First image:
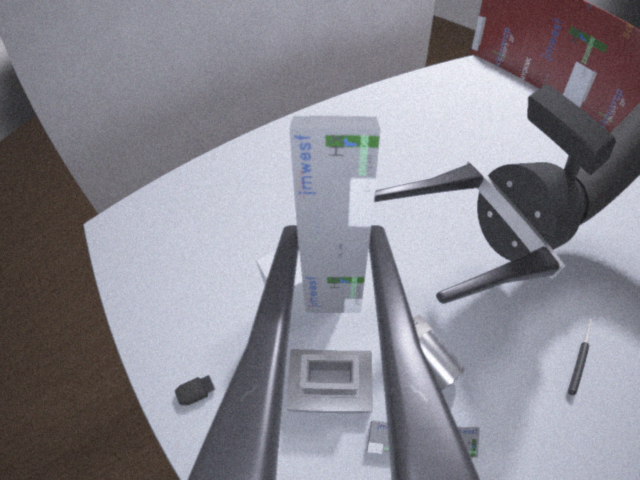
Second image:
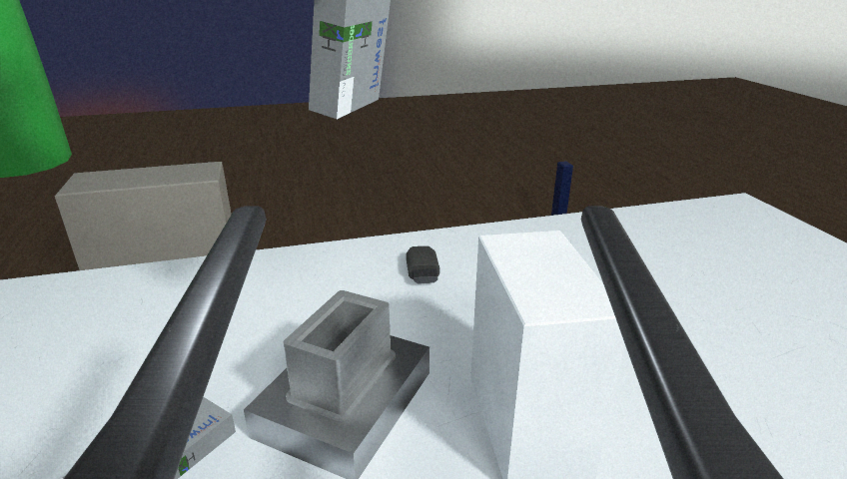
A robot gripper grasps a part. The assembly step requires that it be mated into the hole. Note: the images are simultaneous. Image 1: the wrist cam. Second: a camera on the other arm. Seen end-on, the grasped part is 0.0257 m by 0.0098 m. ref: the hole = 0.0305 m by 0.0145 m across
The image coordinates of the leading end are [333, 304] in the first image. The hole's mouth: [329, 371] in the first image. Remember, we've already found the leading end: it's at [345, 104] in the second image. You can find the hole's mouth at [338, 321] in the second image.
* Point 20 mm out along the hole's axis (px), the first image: [329, 364]
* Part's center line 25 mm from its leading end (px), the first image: [333, 269]
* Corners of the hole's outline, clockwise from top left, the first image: [308, 361], [351, 362], [351, 381], [307, 380]
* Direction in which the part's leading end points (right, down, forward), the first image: [-0.01, 0.72, 0.69]
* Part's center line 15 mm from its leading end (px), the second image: [349, 55]
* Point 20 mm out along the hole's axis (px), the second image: [335, 279]
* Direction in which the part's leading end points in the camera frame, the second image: [-0.16, 0.84, 0.52]
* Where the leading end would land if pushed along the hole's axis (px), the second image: [359, 332]
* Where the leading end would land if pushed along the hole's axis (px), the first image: [333, 356]
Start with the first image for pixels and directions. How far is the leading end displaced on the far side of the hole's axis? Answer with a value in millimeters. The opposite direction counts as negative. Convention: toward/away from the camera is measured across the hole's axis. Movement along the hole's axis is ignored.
11
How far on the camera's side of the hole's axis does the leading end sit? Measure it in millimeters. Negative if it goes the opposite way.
-11
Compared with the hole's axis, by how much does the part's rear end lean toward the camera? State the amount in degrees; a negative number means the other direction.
-10.1
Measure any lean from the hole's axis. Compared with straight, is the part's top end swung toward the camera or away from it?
The top end is swung away from the camera.
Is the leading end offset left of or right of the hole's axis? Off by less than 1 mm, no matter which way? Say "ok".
Right
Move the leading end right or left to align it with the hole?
Left
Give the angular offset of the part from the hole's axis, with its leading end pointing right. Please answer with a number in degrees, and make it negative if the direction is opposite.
-0.6
